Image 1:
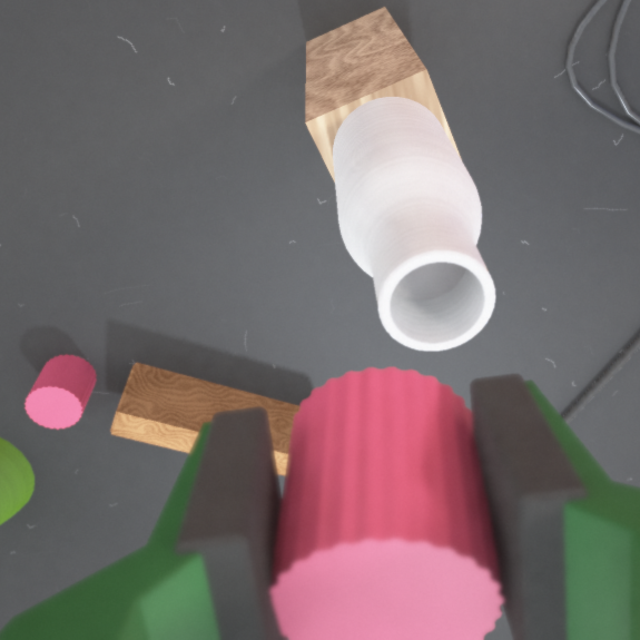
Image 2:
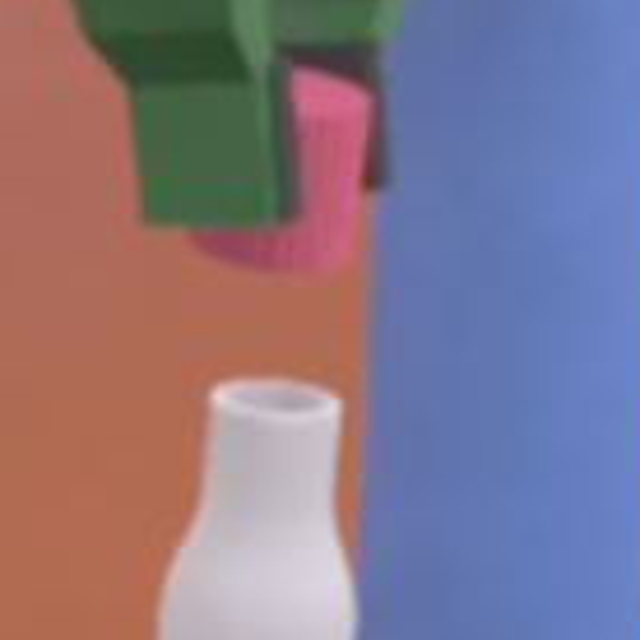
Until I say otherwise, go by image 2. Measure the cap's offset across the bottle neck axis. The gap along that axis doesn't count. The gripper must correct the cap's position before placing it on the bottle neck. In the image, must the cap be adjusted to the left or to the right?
To the right
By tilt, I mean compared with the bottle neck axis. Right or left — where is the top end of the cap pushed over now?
It is pushed over to the right.
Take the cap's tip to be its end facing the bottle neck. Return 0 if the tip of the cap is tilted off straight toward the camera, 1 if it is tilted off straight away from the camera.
1
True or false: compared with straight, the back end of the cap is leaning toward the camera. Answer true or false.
true
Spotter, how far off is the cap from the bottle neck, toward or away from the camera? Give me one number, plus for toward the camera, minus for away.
+12 mm
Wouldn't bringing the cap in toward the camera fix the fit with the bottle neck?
No
